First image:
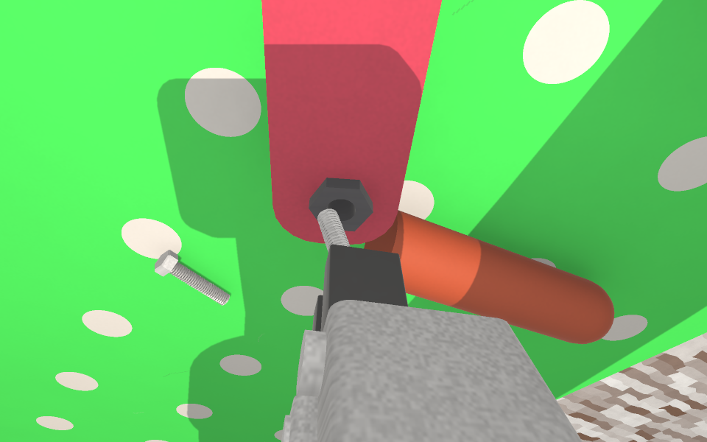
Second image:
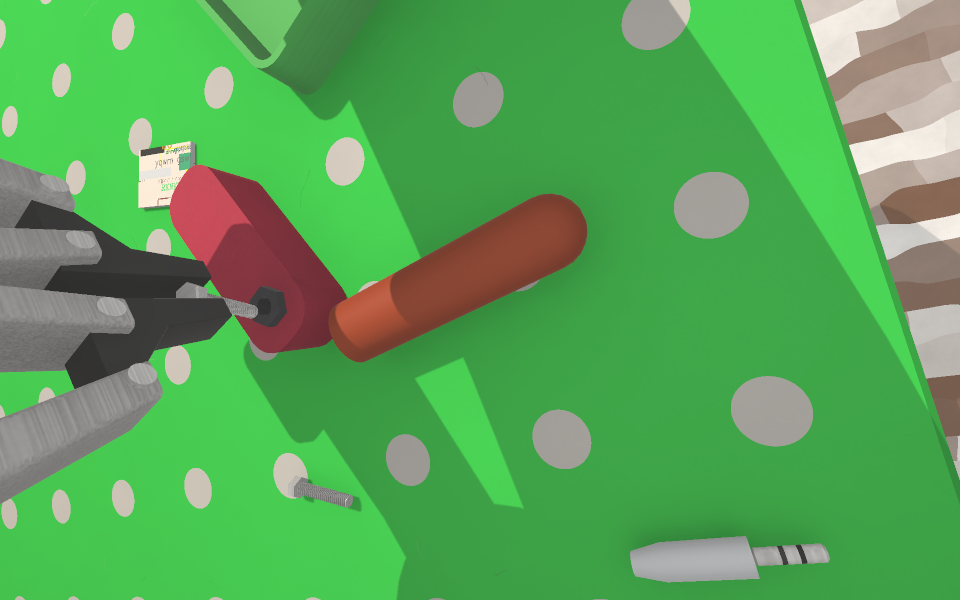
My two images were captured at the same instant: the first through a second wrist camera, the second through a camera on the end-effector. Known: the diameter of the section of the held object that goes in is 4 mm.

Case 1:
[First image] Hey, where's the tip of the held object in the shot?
x=327, y=216
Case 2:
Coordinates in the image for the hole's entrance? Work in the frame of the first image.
x=341, y=210
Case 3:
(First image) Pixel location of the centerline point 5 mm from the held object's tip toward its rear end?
x=334, y=234
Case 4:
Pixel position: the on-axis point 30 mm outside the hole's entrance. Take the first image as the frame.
x=337, y=352
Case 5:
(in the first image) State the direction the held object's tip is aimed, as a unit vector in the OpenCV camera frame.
[-0.28, -0.66, 0.69]
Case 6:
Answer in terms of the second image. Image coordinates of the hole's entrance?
x=264, y=306
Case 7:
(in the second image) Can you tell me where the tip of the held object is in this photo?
x=252, y=311
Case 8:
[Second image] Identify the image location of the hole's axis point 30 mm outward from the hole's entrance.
x=154, y=308
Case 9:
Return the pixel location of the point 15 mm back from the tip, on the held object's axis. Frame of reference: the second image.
x=212, y=302
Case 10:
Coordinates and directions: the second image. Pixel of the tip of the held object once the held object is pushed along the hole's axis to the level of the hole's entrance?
x=259, y=311
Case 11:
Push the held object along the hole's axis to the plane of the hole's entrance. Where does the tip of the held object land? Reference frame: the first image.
x=327, y=208
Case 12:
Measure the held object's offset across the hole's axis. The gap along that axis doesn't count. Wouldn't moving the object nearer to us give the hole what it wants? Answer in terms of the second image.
Yes
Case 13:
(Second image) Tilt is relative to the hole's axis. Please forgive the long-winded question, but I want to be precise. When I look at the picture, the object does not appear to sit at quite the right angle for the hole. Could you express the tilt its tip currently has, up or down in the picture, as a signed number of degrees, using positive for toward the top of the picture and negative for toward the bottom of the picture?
-11°
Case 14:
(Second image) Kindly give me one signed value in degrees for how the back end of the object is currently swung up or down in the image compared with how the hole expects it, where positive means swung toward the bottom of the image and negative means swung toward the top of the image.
-11°
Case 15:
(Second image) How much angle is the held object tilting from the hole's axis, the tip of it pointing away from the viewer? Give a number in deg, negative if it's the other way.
12
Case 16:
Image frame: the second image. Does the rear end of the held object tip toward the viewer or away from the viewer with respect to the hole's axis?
Toward
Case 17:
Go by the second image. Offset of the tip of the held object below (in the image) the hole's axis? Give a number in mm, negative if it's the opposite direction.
1.5
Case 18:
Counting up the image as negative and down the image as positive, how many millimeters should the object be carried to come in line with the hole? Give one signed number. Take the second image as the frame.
-1.5 mm
